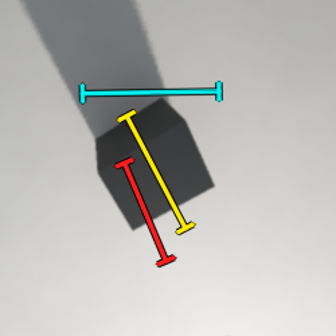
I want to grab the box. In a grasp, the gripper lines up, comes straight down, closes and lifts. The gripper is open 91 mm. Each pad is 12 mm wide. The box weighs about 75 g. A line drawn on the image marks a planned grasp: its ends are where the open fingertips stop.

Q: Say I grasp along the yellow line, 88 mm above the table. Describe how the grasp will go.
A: It's held firmly, and lifts cleanly.
